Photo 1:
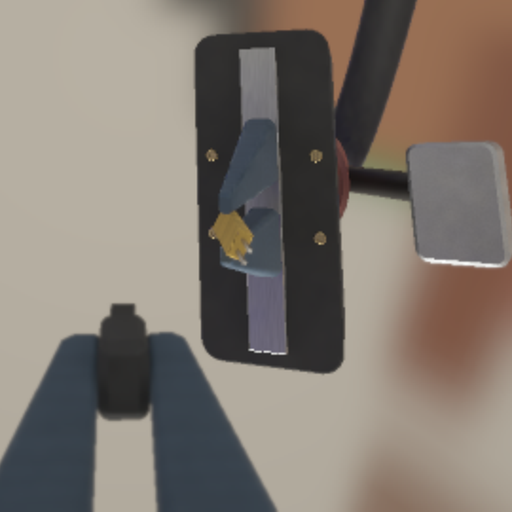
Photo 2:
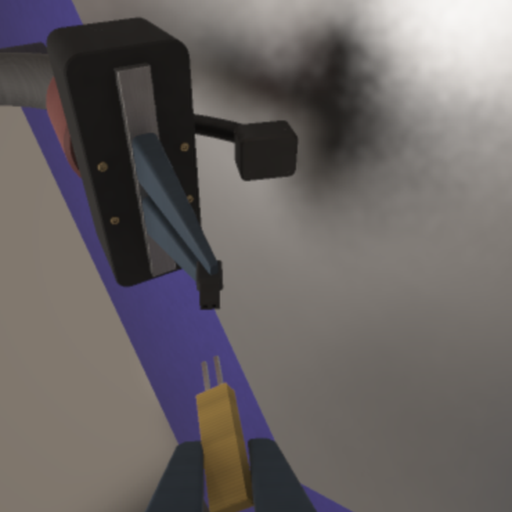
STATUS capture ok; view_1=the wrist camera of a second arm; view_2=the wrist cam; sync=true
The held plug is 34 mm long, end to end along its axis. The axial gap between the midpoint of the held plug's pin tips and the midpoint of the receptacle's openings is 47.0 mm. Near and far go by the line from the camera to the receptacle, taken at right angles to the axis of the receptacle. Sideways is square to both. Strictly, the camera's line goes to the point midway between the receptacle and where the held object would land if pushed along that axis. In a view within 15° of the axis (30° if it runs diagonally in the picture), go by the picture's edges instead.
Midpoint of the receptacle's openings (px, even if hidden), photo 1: [123, 325]
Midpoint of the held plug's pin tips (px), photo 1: [247, 256]
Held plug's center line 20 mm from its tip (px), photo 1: [232, 233]
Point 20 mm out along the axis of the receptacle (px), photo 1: [122, 293]
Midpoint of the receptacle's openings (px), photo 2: [209, 306]
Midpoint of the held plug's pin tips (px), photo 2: [210, 359]
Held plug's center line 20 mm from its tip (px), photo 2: [222, 438]
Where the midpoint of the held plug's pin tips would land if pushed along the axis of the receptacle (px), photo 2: [208, 240]
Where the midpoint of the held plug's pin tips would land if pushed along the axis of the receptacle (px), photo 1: [302, 316]
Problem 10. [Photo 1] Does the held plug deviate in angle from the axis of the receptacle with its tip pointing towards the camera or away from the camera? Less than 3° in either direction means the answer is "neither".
Away
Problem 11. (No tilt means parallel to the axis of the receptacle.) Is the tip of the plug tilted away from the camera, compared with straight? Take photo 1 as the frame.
Yes
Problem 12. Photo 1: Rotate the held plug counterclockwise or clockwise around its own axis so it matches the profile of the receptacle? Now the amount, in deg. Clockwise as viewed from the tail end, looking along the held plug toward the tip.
26° clockwise
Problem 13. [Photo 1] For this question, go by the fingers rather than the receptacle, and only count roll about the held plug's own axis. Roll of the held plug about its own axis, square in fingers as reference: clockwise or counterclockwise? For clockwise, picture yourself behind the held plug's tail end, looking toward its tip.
Counterclockwise
